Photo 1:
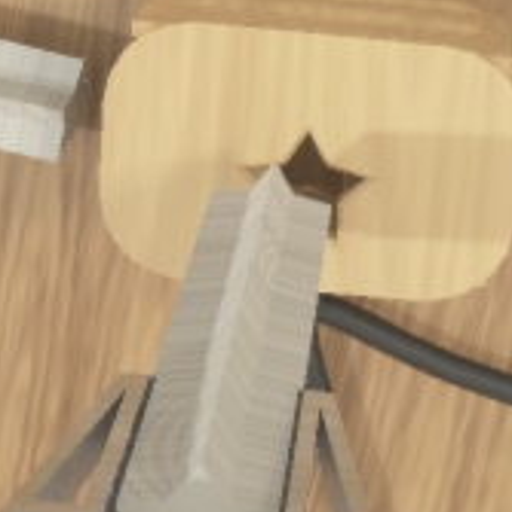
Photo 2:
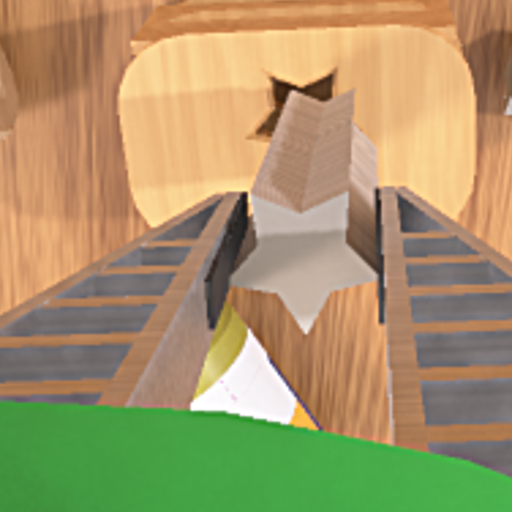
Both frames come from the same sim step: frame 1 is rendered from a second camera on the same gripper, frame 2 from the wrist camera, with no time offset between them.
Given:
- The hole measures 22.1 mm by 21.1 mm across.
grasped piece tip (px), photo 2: (324, 131)
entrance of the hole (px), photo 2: (303, 117)
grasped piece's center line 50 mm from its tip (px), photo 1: (225, 405)
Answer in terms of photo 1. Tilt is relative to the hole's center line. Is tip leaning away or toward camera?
toward
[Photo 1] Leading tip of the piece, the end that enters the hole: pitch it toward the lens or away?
Away
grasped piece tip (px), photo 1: (270, 215)
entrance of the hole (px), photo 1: (303, 193)
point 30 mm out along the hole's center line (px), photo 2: (295, 174)
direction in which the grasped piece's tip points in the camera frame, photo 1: [-0.01, -0.38, 0.93]
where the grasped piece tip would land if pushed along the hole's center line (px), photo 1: (276, 193)
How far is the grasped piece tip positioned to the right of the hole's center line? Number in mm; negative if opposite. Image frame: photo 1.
-4.7
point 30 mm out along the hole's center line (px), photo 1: (287, 264)
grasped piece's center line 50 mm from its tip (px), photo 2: (312, 204)
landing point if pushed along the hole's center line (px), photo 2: (326, 114)
